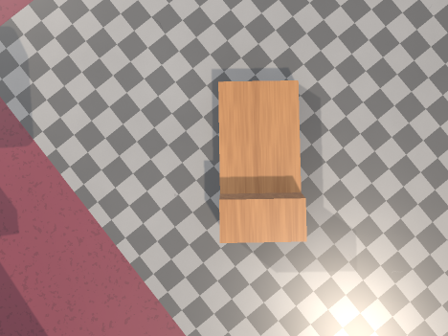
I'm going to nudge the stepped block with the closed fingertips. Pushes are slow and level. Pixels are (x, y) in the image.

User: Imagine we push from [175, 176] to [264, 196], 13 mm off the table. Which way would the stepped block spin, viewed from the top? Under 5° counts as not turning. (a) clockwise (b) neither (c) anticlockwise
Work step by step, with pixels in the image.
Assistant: In the image, it goes mostly right.
The center of mass is at [259, 169].
The push's line passes below the center of mass.
Pushing right, below the center of mass, turns it counterclockwise.
Answer: c
